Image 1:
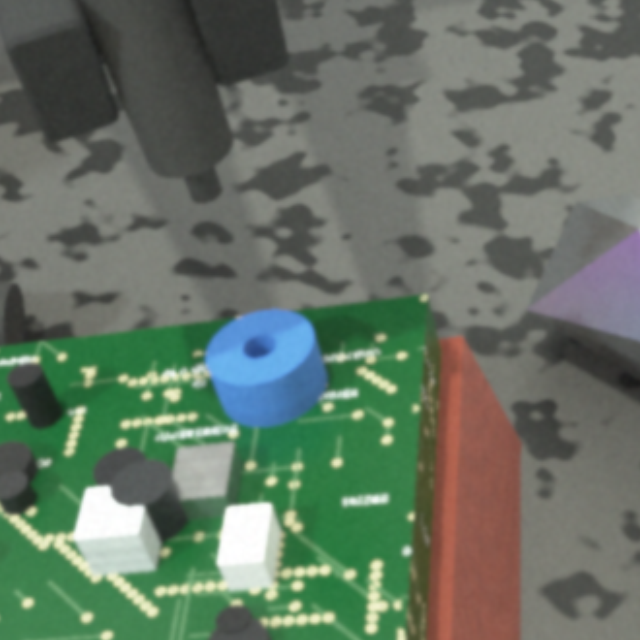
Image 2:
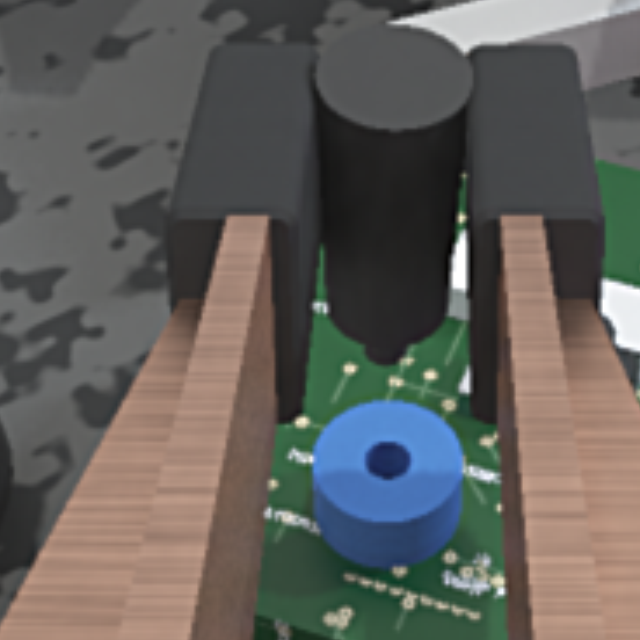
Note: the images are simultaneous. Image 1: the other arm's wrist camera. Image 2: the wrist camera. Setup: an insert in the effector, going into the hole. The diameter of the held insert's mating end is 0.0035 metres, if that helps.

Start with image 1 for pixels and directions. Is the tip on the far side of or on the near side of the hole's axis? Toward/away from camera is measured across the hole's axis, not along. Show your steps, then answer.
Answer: Image 1: tip at (207, 194), hole at (259, 346)
Image 2: tip at (385, 349), hole at (387, 460)
Let g be the gap along the axis, d the offset away from image 1's camera, and s the offset to the right in image 1
s ≈ 0.1 mm
In image 1 it looks 16.9 mm out along the axis: 0.78 g + 0.62 d = 16.9
In image 2 it looks 8.3 mm out along the axis: 0.6 g - 0.8 d + 0.02 s = 8.3
Solving: g = 18.7 mm, d = 3.7 mm
Answer: Far side

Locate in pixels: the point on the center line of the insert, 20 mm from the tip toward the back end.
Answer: (144, 26)

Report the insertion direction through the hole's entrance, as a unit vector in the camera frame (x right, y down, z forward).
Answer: [0.22, 0.67, 0.71]

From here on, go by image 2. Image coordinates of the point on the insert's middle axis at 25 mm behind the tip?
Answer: (393, 108)

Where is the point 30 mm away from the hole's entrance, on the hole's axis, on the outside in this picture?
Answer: (388, 209)

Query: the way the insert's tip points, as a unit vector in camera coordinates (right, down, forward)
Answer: [-0.04, 0.72, 0.69]

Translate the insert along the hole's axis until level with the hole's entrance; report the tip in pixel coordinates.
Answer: (385, 496)

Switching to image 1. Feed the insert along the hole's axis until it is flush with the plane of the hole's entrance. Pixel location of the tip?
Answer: (253, 326)

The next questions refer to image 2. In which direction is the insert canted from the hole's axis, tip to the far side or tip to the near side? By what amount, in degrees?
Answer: 0°

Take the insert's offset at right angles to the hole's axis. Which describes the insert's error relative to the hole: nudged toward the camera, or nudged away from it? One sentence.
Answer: It's nudged toward the camera.

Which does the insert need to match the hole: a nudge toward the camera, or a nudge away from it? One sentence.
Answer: It needs a nudge away from the camera.
